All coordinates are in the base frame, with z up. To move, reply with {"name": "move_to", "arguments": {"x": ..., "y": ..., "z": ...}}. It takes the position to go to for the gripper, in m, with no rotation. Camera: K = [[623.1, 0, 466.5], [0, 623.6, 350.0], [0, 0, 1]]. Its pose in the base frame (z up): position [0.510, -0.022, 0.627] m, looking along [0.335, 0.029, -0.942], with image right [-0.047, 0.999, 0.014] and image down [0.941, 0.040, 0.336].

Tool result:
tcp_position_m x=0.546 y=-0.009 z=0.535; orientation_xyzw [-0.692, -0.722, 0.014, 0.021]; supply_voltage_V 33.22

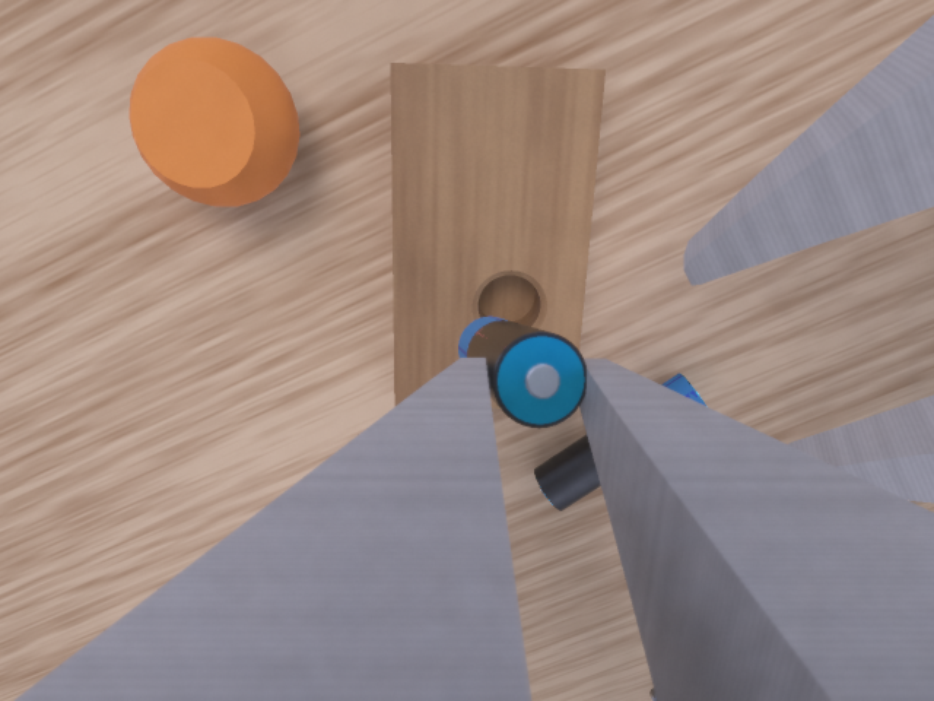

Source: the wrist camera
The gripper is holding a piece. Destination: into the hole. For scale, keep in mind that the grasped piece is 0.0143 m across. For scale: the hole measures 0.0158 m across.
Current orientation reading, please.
[-0.692, -0.722, 0.014, 0.021]

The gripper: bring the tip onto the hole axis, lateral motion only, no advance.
{"name": "move_to", "arguments": {"x": 0.541, "y": -0.003, "z": 0.535}}

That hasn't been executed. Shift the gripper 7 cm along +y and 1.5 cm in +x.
{"name": "move_to", "arguments": {"x": 0.561, "y": 0.061, "z": 0.535}}
